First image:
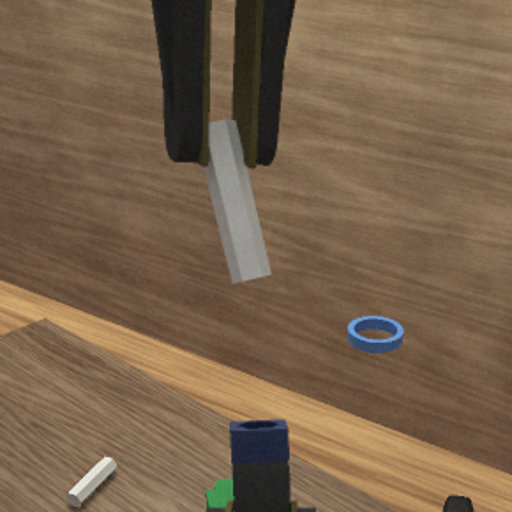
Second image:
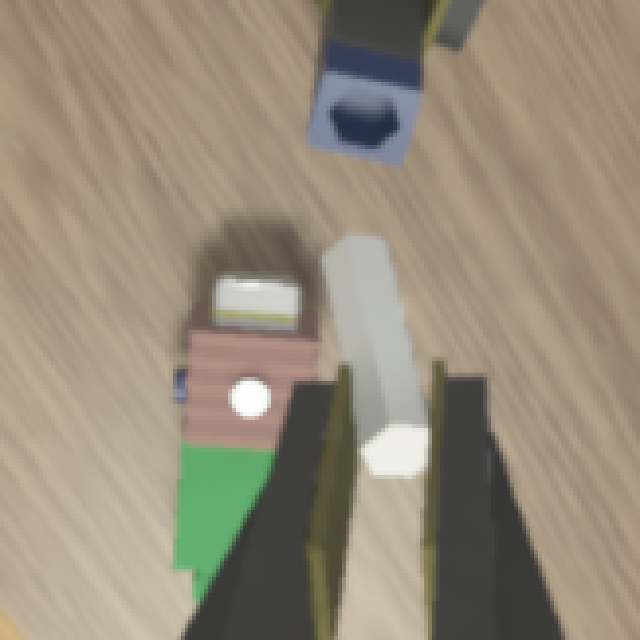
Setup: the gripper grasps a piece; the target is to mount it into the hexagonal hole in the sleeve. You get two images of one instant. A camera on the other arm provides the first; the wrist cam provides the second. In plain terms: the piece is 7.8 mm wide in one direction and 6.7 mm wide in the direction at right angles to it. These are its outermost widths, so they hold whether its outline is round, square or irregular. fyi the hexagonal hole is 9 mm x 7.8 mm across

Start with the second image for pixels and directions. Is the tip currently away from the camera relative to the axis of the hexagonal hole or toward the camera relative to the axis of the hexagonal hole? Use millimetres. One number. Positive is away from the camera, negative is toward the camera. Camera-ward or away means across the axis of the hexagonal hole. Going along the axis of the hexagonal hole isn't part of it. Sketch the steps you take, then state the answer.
The second image: tip at (357, 260), hexagonal hole at (364, 119)
The first image: tip at (252, 279), hexagonal hole at (258, 424)
Let g be the gap along the axis, d the offset away from the second image's camera, and s the offset to the right in the second image
s ≈ 0.3 mm
In the second image it looks 14.6 mm out along the axis: 0.55 g + 0.83 d = 14.6
In the first image it looks 28.0 mm out along the axis: 0.98 g + 0.18 d - 0.04 s = 28.0
Solving: g = 28.9 mm, d = -1.5 mm
Answer: -1.5
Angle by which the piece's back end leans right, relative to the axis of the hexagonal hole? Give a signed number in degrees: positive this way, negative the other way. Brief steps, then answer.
Tip at (357, 260)
20 mm back along its center line: (388, 395)
If it were straight, that would be at (348, 388)
The difference has a component of 40.8 px right
At about 10.36 px/mm, that's 40.8 / 10.36 = 3.9 mm
Its back end leans asin(3.9 / 20) = 11° that way, so its tip points left
Answer: 11
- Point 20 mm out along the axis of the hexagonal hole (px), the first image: (253, 325)
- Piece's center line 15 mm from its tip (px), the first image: (232, 197)
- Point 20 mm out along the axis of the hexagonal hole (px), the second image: (357, 221)
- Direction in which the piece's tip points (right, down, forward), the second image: [-0.19, -0.71, 0.68]
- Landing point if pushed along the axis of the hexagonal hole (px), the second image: (367, 108)
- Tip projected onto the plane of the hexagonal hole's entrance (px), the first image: (258, 426)
